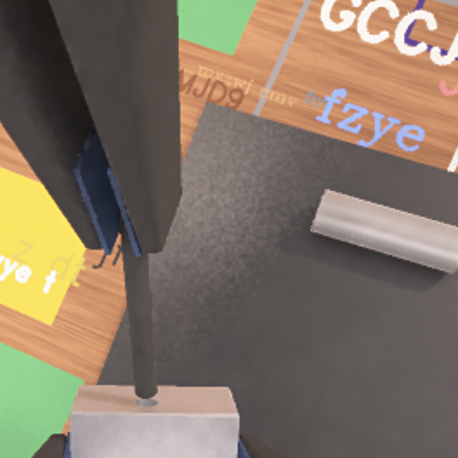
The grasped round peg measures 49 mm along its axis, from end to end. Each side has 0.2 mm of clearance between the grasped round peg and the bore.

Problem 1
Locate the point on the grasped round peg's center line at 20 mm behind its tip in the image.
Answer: (138,291)
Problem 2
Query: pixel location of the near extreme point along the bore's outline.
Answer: (146,406)
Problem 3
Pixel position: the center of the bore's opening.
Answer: (146,402)
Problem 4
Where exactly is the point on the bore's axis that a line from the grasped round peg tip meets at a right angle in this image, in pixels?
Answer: (146,392)
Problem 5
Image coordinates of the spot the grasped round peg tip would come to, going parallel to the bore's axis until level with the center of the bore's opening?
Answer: (146,405)
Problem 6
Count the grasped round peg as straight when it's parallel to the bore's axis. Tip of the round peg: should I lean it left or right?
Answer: Left.
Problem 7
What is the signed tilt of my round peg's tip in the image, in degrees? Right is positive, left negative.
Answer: 5°
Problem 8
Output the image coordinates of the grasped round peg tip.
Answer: (146,395)
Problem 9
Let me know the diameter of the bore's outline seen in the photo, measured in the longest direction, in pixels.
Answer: 24 px
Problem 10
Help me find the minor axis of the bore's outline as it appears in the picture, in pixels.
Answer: 8 px
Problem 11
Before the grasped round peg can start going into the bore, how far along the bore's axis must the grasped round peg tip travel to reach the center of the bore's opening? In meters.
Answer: 0.0019 m
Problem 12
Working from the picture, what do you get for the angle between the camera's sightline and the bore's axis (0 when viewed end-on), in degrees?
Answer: 71°
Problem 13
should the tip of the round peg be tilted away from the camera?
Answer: no
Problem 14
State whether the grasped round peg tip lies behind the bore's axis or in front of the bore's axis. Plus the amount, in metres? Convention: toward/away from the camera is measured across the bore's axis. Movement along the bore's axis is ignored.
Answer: In front, 0.0016 m
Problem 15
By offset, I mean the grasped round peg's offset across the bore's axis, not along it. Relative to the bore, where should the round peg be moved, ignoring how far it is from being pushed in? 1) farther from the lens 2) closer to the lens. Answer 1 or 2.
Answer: 1
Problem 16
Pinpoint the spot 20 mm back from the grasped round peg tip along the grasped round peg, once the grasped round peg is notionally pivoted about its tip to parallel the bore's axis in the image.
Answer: (148,281)
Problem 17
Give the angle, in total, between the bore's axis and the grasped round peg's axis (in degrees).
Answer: 15°
